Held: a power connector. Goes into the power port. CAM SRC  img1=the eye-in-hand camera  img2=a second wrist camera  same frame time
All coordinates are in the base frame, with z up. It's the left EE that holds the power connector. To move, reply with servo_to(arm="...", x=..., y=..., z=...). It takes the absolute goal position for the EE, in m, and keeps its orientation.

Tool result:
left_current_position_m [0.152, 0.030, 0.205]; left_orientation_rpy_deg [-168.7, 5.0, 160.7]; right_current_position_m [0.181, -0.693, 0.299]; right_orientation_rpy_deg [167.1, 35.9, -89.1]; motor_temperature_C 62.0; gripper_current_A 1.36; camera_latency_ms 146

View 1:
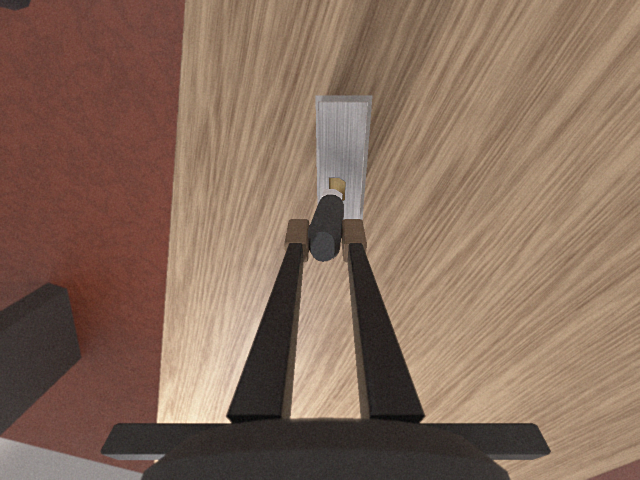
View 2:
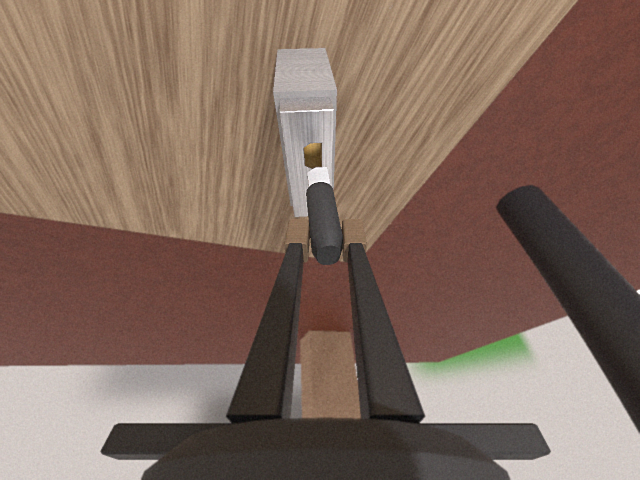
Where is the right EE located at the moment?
[0.181, -0.693, 0.299]

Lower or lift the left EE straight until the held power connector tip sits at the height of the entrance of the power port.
servo_to(arm="left", x=0.152, y=0.030, z=0.180)
